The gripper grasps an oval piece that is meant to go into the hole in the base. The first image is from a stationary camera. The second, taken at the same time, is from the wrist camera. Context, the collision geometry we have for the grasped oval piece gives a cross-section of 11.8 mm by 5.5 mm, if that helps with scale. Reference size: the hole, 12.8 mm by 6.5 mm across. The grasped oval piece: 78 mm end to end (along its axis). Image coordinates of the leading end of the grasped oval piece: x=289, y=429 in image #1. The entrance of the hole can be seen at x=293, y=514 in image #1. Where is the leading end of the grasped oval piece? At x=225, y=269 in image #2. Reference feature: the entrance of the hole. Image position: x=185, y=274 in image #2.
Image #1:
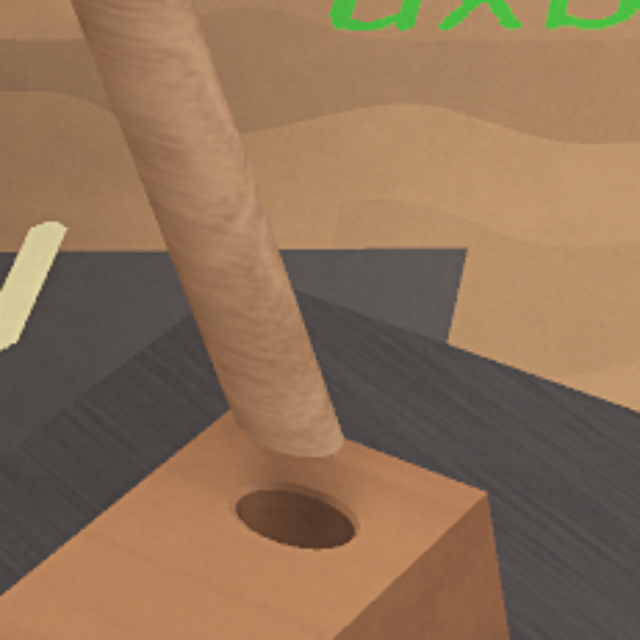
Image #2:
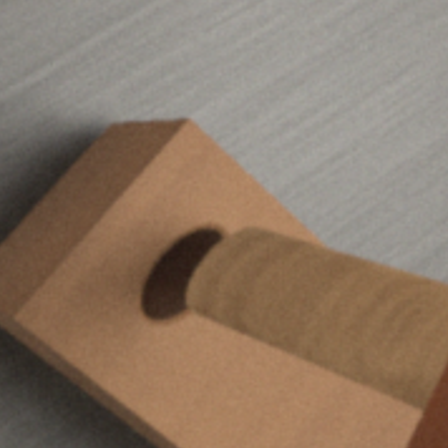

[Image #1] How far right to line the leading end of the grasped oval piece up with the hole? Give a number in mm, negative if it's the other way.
-1.2
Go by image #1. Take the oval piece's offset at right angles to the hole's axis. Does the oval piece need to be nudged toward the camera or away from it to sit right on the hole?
Away from it
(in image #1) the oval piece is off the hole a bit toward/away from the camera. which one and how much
toward, 1.2 mm
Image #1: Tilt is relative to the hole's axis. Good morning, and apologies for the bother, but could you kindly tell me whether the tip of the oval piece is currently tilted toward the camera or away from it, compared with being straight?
Away
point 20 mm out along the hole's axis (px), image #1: x=253, y=337
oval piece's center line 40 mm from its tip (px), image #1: x=152, y=59
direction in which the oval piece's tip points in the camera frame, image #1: [0.07, 0.66, 0.75]
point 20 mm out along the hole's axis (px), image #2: x=247, y=289
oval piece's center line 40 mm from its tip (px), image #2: x=428, y=342
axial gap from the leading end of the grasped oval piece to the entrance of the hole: 10.5 mm
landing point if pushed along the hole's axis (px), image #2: x=194, y=262
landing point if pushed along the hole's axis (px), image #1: x=309, y=519
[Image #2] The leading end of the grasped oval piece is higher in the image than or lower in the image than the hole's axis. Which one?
higher
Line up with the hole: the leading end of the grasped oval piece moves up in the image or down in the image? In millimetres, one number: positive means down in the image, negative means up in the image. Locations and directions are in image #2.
1.5
